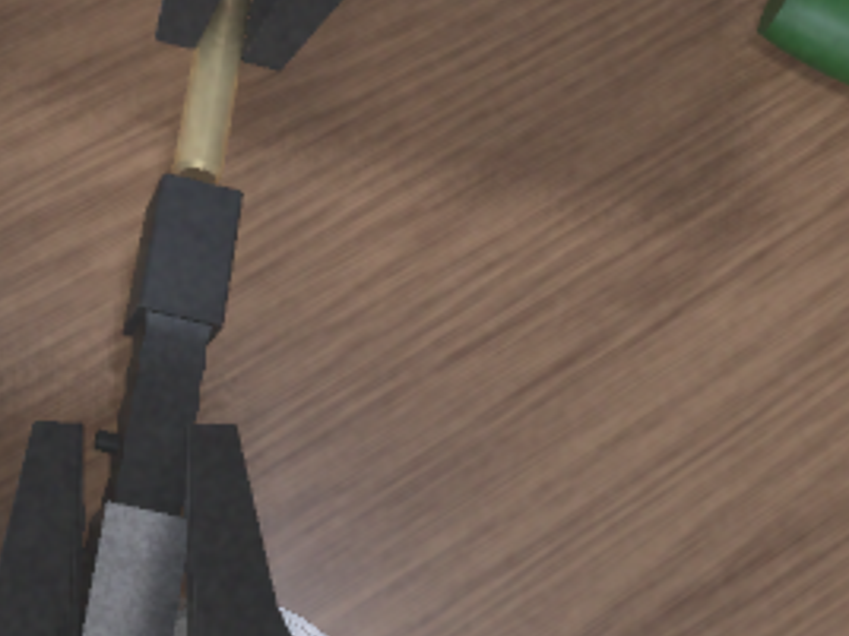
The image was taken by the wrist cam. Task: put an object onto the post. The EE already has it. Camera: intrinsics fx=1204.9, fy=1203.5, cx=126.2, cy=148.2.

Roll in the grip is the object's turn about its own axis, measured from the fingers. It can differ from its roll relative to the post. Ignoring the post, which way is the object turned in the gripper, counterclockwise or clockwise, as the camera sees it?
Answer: It's turned clockwise in the gripper.

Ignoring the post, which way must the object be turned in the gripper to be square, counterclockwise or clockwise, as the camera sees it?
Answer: It must be turned counterclockwise in the gripper.

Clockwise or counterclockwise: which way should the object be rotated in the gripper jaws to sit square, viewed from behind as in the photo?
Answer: Counterclockwise
